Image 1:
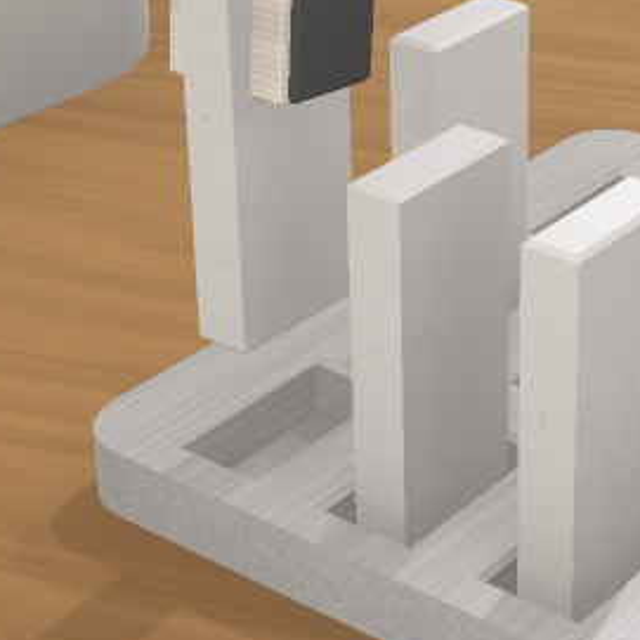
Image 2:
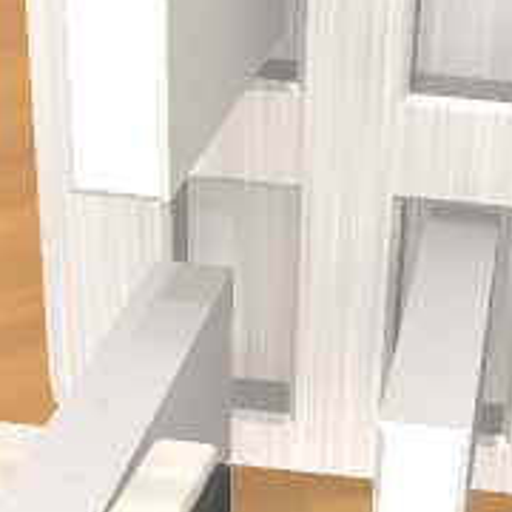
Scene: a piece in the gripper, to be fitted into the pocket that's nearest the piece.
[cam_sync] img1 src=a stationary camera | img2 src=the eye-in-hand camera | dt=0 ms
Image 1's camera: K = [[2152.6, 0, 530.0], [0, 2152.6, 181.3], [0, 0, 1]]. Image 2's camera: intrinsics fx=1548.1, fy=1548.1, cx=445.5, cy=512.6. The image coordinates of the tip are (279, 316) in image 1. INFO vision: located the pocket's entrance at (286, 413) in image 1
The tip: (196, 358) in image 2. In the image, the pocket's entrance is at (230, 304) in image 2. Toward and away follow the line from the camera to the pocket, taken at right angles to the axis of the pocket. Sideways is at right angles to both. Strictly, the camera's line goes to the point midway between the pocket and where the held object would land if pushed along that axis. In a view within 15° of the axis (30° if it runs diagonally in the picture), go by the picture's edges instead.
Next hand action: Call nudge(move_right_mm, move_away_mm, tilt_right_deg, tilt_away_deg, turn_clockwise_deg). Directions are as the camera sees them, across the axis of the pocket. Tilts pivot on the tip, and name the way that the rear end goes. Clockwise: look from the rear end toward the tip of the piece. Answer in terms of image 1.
nudge(0.4, -0.5, 0, 0, 0)
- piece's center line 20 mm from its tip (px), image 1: (273, 184)
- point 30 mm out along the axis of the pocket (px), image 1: (277, 220)
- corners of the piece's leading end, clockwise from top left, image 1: (208, 339), (310, 281), (347, 294), (245, 354)
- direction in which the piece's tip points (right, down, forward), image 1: [-0.01, 0.91, 0.43]
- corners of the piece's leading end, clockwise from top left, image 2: (163, 264), (227, 270), (226, 447), (166, 441)
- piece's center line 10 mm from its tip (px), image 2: (174, 400)
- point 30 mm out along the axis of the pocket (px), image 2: (170, 425)
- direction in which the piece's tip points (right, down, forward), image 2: [0.08, -0.51, 0.86]
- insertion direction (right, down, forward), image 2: [0.08, -0.51, 0.85]
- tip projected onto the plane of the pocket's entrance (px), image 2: (224, 302)
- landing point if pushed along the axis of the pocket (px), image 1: (283, 411)
